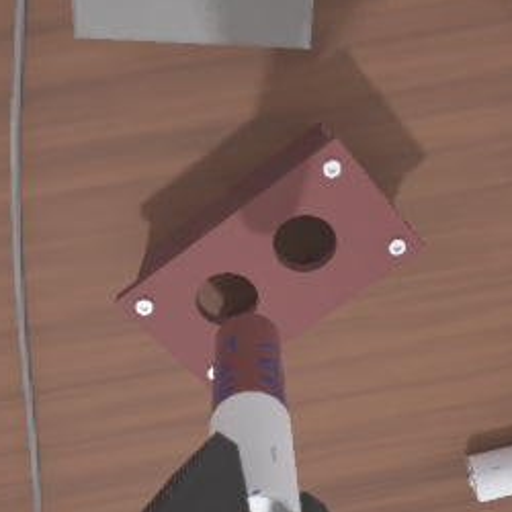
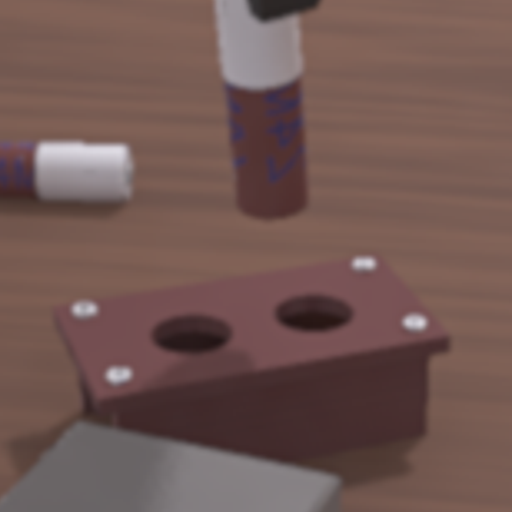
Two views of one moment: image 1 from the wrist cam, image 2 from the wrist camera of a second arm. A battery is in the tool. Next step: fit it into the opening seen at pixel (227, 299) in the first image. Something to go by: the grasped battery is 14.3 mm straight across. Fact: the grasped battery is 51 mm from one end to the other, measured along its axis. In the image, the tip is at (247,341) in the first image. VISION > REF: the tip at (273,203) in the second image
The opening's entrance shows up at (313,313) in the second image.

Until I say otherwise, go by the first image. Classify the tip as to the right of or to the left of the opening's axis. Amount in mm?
right, 5.3 mm
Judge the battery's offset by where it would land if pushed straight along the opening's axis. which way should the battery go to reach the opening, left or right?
left
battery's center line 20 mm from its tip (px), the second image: (265,107)
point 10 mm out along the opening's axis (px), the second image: (313,269)
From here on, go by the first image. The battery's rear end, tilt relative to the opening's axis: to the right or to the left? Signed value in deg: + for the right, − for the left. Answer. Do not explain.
1
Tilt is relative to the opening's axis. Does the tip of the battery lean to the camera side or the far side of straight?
It leans to the far side, by 6°.
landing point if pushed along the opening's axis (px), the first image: (248,276)
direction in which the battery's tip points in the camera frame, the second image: [0.04, 0.78, 0.63]
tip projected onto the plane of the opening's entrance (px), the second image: (275,324)
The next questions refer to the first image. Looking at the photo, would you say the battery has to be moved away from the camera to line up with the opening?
Yes
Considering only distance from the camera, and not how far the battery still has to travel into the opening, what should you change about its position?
Move it farther from the camera
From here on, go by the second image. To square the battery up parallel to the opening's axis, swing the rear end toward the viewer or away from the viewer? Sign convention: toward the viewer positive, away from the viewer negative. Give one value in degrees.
-5
